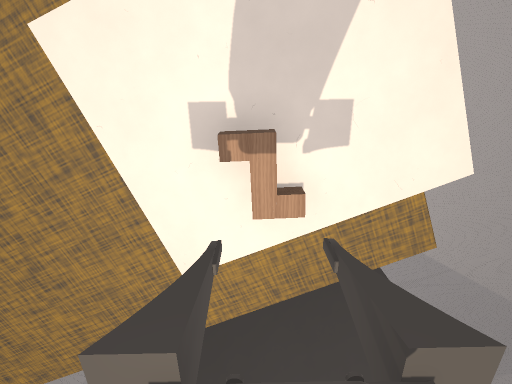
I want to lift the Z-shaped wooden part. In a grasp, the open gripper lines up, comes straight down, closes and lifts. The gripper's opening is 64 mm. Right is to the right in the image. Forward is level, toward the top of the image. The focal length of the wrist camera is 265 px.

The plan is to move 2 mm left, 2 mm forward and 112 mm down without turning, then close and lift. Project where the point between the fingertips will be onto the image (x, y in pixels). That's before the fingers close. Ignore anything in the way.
[263, 184]

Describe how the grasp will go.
The fingers miss it, and close on air.

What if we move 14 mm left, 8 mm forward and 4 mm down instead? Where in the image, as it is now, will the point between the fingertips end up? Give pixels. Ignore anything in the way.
[249, 229]

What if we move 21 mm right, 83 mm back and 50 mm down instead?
[290, 293]

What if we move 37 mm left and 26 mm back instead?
[215, 277]

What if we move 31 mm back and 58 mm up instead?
[279, 366]
